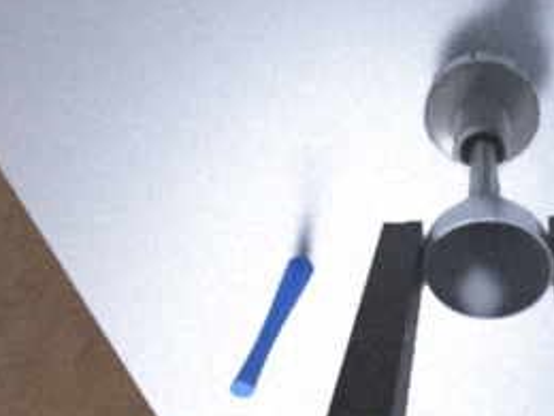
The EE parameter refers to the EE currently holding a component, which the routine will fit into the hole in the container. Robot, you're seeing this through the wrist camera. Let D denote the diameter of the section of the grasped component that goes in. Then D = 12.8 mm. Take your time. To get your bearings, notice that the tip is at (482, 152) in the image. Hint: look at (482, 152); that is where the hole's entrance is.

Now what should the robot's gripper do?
It's lined up and straight, so slide it straight in.
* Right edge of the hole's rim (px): (506, 151)
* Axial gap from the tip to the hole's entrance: 0.01 cm
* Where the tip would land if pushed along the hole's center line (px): (482, 152)
